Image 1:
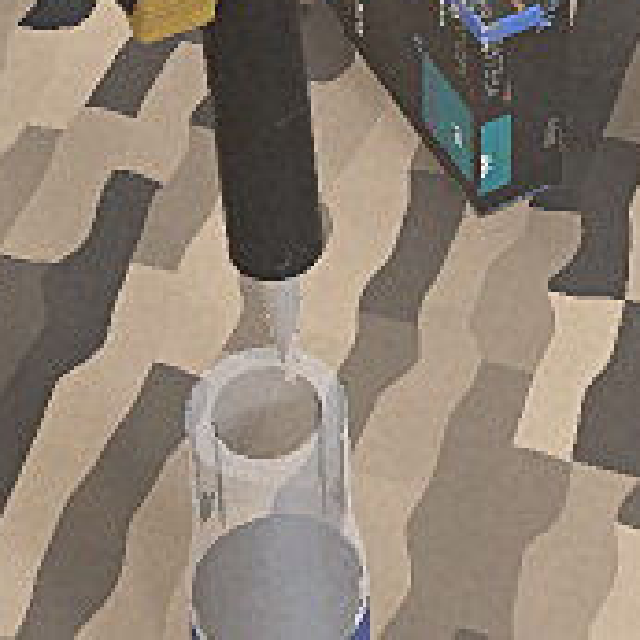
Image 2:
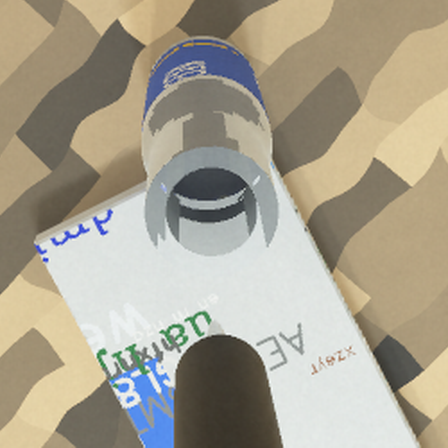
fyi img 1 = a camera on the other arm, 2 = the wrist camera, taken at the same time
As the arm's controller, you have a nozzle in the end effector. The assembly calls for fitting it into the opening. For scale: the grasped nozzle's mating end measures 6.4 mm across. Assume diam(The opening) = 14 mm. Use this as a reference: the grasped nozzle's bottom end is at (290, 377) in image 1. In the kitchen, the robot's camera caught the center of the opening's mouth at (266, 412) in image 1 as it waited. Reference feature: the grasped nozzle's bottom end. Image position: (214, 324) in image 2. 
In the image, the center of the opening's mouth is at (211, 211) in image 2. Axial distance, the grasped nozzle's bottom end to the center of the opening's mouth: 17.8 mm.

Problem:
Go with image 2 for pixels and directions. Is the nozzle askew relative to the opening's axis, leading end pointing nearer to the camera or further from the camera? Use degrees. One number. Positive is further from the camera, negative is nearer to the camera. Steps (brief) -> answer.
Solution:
If it were straight, the nozzle would be seen about 25° from end-on
It's seen about 18° from end-on
Its back end leans 25 - 18 = 7° nearer to the camera, so its leading end points further from the camera
Final answer: +7
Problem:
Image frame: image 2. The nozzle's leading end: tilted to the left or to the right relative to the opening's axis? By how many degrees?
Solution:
1 deg left
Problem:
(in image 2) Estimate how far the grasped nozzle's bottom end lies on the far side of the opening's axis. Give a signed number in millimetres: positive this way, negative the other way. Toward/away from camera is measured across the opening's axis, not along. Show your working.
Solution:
Image 2: leading end at (214, 324), opening at (211, 211)
Image 1: leading end at (290, 377), opening at (266, 412)
Let g be the gap along the axis, d the offset away from image 2's camera, and s the offset to the right in image 2
s ≈ -0.7 mm
In image 2 it looks 14.8 mm out along the axis: 0.34 g + 0.94 d + 0.01 s = 14.8
In image 1 it looks 3.7 mm out along the axis: 0.6 g - 0.73 d + 0.32 s = 3.7
Solving: g = 17.8 mm, d = 9.3 mm
Final answer: +9.3
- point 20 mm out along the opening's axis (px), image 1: (259, 309)
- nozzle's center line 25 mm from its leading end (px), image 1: (273, 218)
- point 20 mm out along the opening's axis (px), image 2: (215, 264)
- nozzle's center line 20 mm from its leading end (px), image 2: (220, 379)
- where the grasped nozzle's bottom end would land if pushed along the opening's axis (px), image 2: (211, 271)
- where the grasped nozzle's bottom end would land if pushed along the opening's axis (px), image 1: (295, 468)
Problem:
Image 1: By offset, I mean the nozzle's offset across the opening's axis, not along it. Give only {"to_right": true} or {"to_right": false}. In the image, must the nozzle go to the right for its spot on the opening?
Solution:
{"to_right": false}
